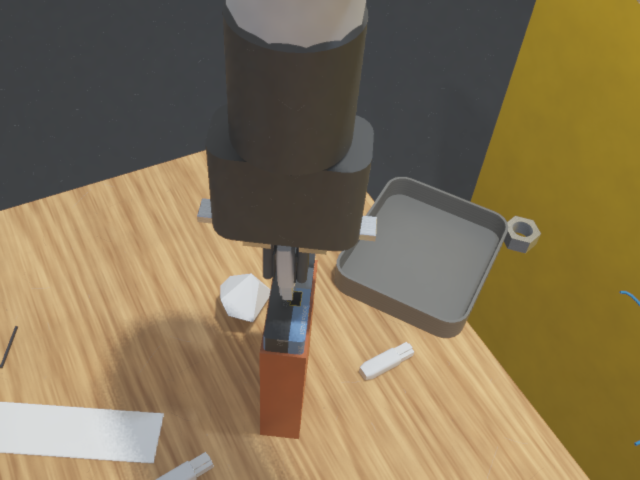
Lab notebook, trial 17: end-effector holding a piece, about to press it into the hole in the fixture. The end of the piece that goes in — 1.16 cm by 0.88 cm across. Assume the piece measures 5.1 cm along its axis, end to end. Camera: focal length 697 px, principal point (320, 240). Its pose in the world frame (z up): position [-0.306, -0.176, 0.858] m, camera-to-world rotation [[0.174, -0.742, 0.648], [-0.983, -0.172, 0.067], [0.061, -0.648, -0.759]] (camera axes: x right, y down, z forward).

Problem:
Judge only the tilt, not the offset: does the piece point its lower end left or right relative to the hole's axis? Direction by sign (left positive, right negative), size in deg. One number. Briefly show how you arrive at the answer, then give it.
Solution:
Lower end at (288, 293)
30 mm back along its center line: (286, 265)
If it were straight, that would be at (289, 266)
The difference has a component of 3.4 px left
At about 1.53 px/mm, that's 3.4 / 1.53 = 2.2 mm
Its rear end leans asin(2.2 / 30) = 4° that way, so its lower end points right
Final answer: -4

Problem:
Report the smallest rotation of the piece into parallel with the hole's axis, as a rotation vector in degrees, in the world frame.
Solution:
[4, 0, 0]

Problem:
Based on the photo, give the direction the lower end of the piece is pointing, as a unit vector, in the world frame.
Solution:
[0.00, -0.07, -1.00]

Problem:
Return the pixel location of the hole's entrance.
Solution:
(296, 298)

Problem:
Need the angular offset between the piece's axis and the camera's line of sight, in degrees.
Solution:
37

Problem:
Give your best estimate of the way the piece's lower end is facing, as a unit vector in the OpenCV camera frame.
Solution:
[0.01, 0.66, 0.75]

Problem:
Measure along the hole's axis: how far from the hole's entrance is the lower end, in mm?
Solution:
4.6 mm

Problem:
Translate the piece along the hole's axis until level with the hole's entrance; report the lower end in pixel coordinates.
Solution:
(288, 297)
